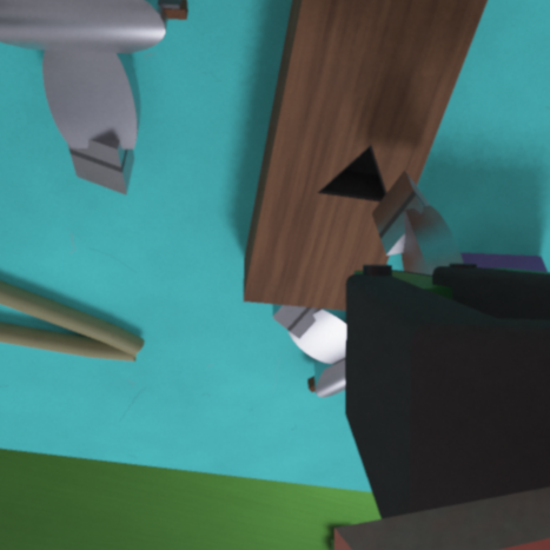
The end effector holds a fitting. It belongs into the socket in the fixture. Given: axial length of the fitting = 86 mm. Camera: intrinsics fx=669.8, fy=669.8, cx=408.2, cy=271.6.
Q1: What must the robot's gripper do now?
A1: Swing the fitting's back end 7° left and 8° closer to the camera, pivoting on its tip. Turn it 14° clockwise, as seen from its back end. Shift the fitting 10 mm left and 2 mm farther from the camera. Then guide it straight in.
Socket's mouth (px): [359, 181]
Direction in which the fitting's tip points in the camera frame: [-0.29, -0.76, 0.58]
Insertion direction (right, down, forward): [-0.15, -0.71, 0.69]
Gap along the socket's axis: 12 mm
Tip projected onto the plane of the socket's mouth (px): [395, 167]
